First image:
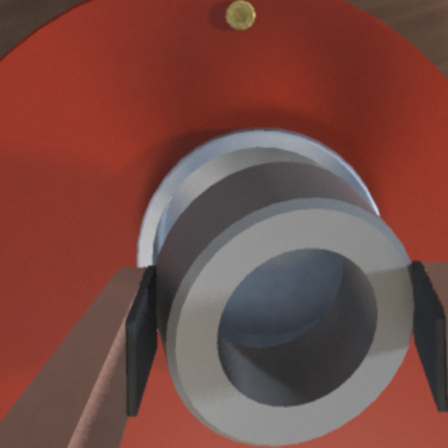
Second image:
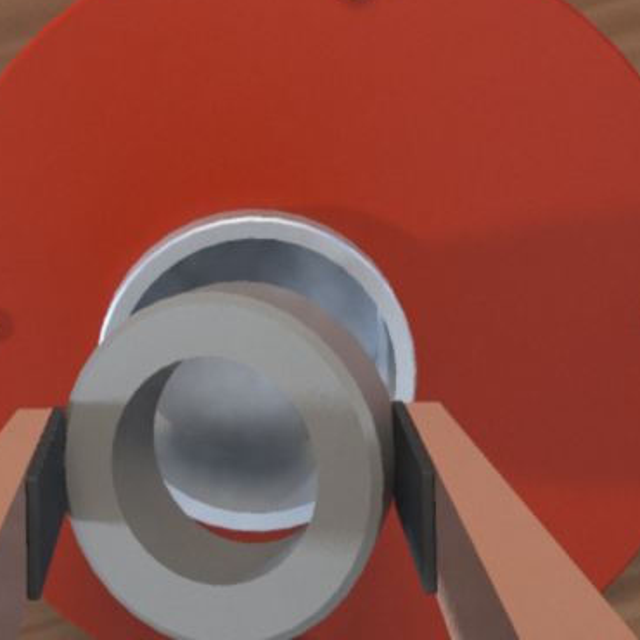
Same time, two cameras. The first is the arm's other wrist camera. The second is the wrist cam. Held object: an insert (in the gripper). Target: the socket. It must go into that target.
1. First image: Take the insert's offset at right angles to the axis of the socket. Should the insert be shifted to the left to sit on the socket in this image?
Yes
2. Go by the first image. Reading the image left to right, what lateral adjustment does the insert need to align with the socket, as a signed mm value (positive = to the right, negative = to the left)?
-2 mm
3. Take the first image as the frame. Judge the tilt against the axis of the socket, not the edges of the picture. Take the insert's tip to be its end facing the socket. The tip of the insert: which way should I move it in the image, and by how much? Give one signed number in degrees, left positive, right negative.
-17.0°
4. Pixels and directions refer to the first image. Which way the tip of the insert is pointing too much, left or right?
It points too much to the left.
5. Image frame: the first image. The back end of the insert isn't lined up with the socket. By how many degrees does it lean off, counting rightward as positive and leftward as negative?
+17.0°
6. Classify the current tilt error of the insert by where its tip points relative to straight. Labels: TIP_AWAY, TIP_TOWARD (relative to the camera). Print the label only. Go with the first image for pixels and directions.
TIP_TOWARD
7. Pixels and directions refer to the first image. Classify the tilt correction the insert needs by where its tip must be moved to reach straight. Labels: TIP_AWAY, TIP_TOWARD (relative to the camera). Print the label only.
TIP_AWAY
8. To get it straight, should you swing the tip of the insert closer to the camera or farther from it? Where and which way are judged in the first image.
farther
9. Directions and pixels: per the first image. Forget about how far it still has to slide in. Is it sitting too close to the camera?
Yes
